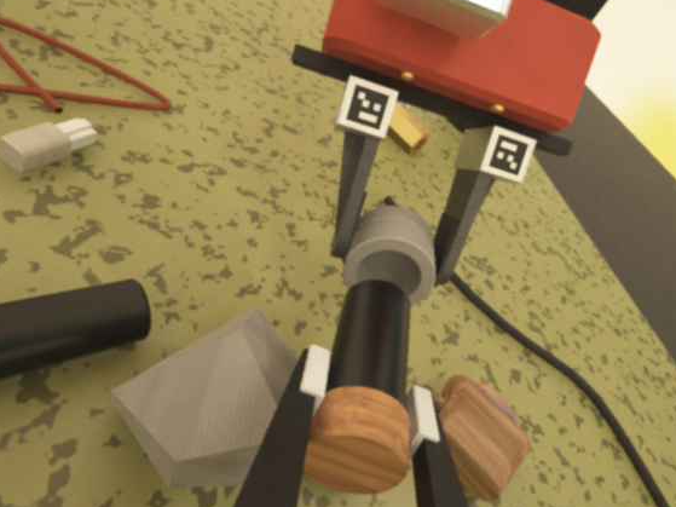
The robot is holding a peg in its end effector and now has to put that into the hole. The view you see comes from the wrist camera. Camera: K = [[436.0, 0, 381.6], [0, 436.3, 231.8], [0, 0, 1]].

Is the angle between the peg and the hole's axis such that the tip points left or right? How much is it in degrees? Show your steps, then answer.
Tip at [377, 303]
50 mm back along its center line: [358, 433]
If it were straight, that would be at [363, 433]
The difference has a component of 5.9 px left
At about 3.86 px/mm, that's 5.9 / 3.86 = 1.5 mm
Its tail end leans asin(1.5 / 50) = 2° that way, so its tip points right
Answer: 2° right

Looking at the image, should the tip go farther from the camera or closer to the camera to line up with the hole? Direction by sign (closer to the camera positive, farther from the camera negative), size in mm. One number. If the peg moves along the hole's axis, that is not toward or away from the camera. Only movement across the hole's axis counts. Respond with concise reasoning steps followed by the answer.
Tip at [377, 303], hole at [388, 276]
Gap along the axis ≈ 12.5 mm
Pushed straight in, it lands at [379, 280]
Its miss has a component of 5.1 px farther from the camera
Scale that way ≈ 2.07 px/mm
Offset = 5.1 / 2.07 = 2.5 mm
Answer: 2.5

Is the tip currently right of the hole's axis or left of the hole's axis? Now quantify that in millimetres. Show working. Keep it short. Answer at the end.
Tip at [377, 303], hole at [388, 276]
Gap along the axis ≈ 12.5 mm
Pushed straight in, it lands at [379, 280]
Its miss has a component of 8.7 px left
Scale that way ≈ 2.65 px/mm
Offset = 8.7 / 2.65 = 3.3 mm
Answer: 3.3 mm left
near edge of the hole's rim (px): [391, 249]
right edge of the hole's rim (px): [421, 279]
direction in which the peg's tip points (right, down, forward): [0.09, -0.54, 0.84]
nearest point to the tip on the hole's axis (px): [387, 298]
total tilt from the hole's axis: 2°
